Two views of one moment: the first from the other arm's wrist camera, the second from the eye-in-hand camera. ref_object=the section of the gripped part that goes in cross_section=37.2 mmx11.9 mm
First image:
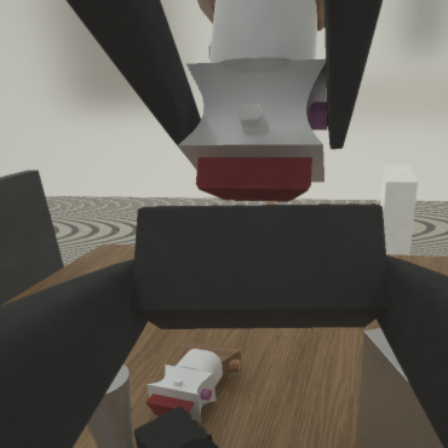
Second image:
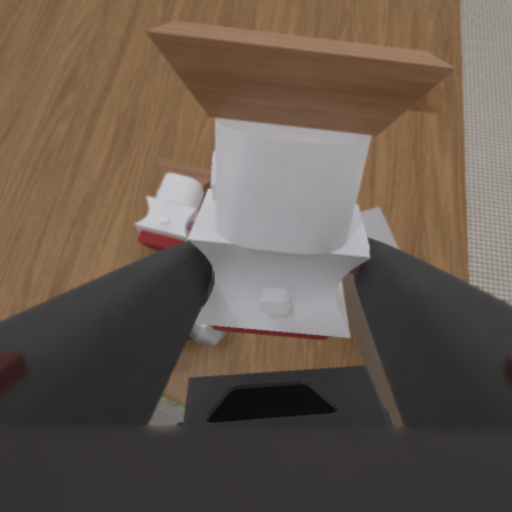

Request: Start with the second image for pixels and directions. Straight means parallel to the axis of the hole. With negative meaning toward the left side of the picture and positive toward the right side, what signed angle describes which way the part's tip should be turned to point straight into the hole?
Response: +4.8°
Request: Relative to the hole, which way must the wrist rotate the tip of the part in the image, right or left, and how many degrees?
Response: Right, 4.8 degrees
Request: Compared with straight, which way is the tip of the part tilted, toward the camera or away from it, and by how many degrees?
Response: Away from the camera, 6.3°
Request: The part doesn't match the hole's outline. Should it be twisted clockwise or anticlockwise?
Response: anticlockwise
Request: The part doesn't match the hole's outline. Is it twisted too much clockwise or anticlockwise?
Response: clockwise
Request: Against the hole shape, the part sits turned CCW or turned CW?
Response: CW
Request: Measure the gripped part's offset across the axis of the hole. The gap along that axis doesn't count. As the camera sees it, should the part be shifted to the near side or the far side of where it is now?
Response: the near side
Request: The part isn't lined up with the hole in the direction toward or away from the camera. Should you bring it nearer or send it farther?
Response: Nearer
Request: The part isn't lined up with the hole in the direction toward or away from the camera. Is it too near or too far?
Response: Too far
